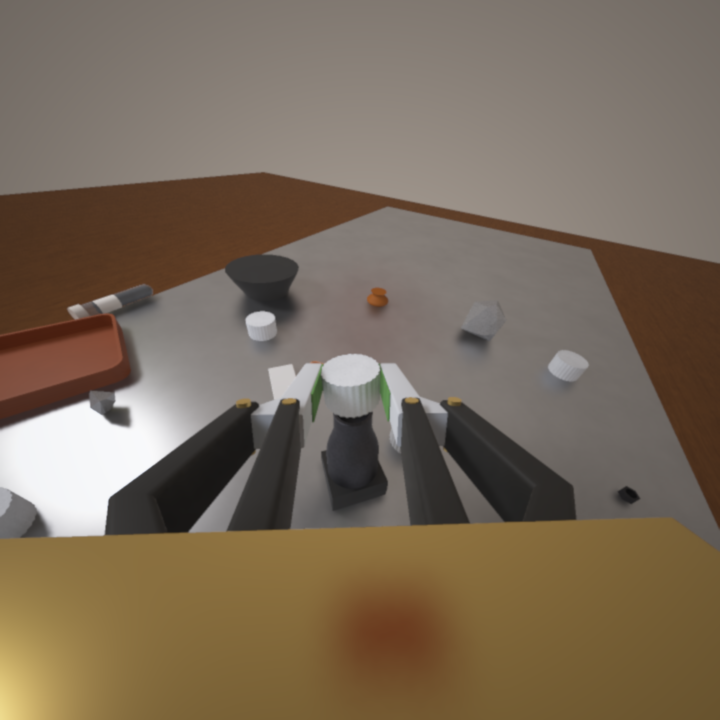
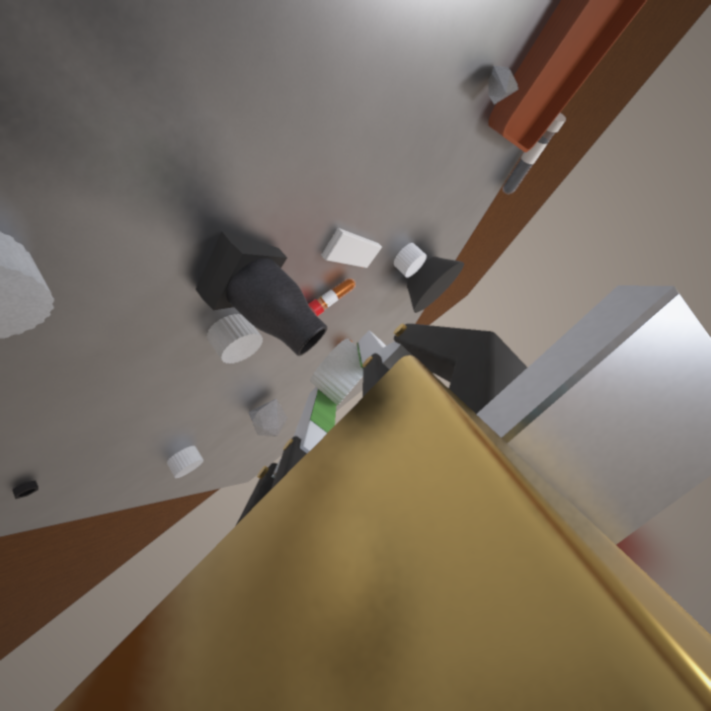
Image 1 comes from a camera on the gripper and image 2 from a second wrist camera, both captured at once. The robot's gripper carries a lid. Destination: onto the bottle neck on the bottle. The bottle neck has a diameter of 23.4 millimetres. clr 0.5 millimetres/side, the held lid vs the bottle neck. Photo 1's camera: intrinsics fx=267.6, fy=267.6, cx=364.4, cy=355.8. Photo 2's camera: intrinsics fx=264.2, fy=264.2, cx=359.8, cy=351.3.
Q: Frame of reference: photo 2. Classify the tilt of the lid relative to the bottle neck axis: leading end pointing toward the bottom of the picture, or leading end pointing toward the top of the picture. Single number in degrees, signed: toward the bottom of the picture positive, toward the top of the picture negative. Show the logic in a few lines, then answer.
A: Leading end at (329, 360)
10 mm back along its center line: (343, 372)
If it were straight, that would be at (342, 373)
The difference has a component of 1.2 px toward the top of the picture
At about 1.9 px/mm, that's 1.2 / 1.9 = 0.6 mm
Its rear end leans asin(0.6 / 10) = 3° that way, so its leading end points toward the bottom of the picture
So: +3

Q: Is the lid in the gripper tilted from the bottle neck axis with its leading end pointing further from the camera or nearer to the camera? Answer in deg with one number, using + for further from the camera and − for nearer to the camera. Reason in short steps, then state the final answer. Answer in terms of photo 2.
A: If it were straight, the lid would be seen about 83° from end-on
It's seen about 82° from end-on
Its rear end leans 83 - 82 = 1° nearer to the camera, so its leading end points further from the camera
So: +1

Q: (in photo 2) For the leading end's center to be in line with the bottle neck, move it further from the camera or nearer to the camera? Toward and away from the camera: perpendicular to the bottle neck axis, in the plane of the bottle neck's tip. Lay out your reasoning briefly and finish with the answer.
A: Photo 2: leading end at (329, 360), bottle neck at (313, 341)
Photo 1: leading end at (352, 398), bottle neck at (353, 411)
Let g be the gap along the axis, d the offset away from photo 2's camera, and s the offset downward in photo 2
s ≈ 1.0 mm
In photo 2 it looks 13.0 mm out along the axis: 0.98 g + 0.21 d = 13.0
In photo 1 it looks 7.2 mm out along the axis: 0.75 g + 0.65 d - 0.16 s = 7.2
Solving: g = 14.4 mm, d = -5.3 mm
So: further

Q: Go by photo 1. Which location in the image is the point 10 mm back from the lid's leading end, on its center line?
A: (351, 383)

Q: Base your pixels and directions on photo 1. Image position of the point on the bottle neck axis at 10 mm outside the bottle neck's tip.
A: (353, 398)

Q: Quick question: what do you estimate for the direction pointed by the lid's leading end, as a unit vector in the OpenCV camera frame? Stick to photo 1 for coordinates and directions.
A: [0.04, 0.86, 0.51]

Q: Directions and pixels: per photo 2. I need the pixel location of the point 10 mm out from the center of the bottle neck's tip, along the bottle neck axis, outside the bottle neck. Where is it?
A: (325, 354)

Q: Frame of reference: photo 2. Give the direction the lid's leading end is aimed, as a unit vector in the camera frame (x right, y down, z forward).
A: [-0.76, -0.64, 0.07]

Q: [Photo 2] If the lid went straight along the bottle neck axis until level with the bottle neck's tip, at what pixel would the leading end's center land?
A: (310, 341)

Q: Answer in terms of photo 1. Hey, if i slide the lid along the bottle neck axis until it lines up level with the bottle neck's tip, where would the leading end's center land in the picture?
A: (352, 417)

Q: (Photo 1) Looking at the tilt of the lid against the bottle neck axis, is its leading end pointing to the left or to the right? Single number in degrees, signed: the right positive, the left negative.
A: +4

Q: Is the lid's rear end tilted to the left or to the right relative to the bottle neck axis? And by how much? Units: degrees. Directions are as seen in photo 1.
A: left, 4°
